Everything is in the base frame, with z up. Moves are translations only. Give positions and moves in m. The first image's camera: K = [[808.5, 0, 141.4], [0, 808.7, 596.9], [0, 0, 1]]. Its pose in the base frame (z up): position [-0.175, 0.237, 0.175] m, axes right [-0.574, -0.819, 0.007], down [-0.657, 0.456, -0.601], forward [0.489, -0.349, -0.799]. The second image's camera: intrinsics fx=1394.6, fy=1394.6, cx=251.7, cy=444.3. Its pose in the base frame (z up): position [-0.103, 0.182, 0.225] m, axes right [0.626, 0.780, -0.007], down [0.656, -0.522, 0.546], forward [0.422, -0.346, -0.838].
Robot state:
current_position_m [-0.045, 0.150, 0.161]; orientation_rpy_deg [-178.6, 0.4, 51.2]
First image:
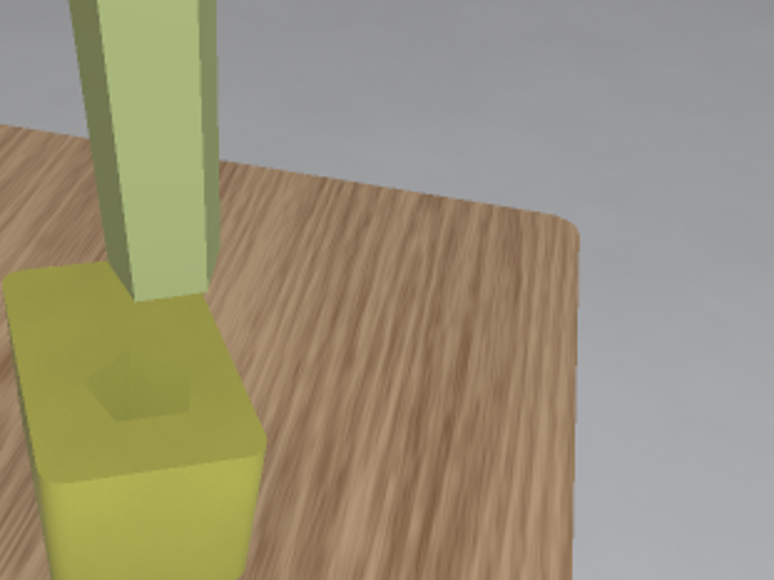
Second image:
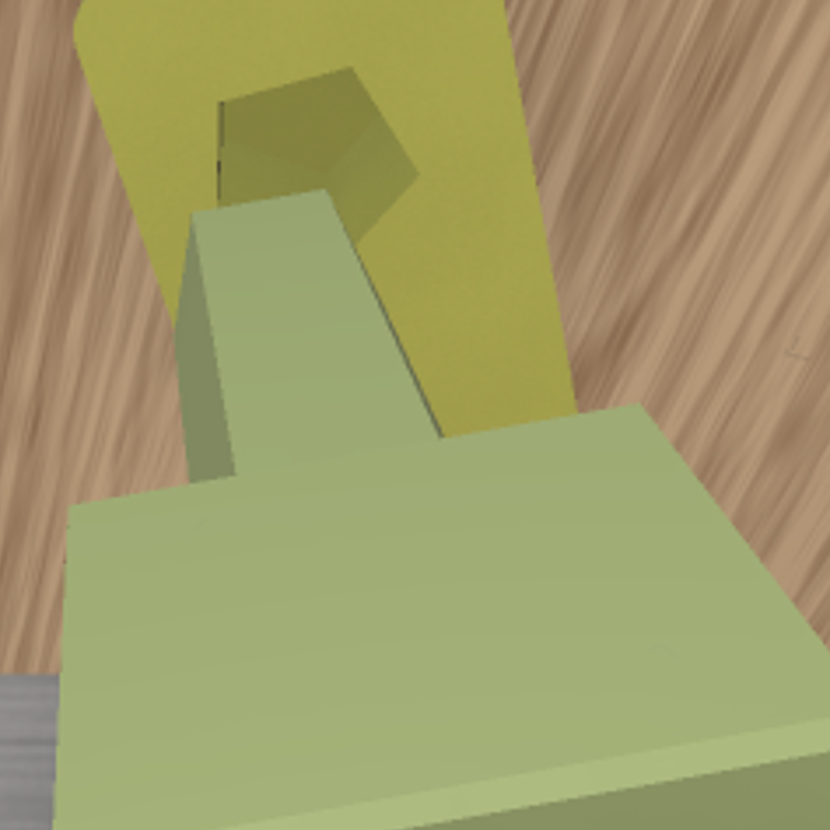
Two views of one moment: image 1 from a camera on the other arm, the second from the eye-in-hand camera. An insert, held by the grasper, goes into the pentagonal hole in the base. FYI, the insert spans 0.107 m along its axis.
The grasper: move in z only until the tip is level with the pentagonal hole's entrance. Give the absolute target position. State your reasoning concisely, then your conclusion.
Now at [-0.045, 0.150, 0.161]
Move by [0.000, 0.000, -0.031]
x: -0.045 + 0.000 = -0.045
y: 0.150 + 0.000 = 0.150
z: 0.161 - 0.031 = 0.130
=> [-0.045, 0.150, 0.130]
